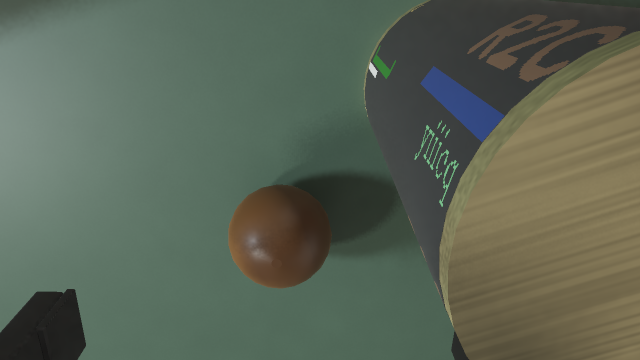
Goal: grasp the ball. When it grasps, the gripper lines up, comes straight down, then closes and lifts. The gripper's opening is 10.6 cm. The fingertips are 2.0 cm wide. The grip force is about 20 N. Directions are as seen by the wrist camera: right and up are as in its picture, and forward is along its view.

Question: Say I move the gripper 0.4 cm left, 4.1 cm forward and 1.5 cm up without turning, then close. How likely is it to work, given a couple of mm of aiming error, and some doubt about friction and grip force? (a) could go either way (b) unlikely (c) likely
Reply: a

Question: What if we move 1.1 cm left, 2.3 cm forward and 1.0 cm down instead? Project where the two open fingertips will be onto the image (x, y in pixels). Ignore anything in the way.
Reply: (82, 328) and (402, 332)

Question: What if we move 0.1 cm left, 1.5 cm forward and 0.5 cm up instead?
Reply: (101, 287) and (438, 292)
